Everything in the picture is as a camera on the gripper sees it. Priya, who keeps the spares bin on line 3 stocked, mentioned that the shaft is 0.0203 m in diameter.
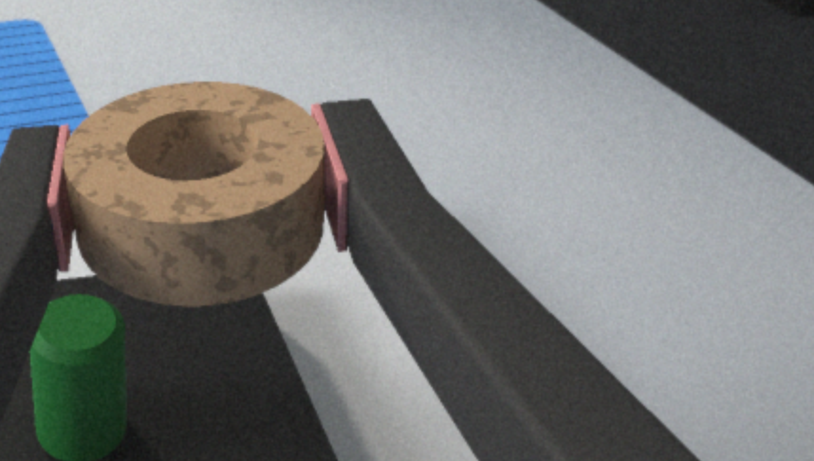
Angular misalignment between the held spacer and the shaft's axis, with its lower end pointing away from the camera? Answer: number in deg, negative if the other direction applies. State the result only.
0
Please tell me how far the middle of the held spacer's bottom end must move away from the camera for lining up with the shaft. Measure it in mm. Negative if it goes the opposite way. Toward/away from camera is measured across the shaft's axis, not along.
5
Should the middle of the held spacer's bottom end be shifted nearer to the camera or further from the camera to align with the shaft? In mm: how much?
Further, 5 mm
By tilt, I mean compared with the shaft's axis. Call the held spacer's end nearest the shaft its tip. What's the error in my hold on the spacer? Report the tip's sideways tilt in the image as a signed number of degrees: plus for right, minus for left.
6°
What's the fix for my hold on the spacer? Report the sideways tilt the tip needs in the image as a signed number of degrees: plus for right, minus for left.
-6°
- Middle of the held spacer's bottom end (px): [198, 220]
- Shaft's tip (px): [76, 321]
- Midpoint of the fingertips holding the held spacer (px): [191, 146]
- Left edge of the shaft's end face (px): [37, 321]
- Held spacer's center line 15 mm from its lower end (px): [192, 153]
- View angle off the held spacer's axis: 53°
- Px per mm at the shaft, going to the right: 4.8
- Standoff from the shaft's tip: 30 mm
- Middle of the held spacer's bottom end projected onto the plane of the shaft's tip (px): [193, 339]
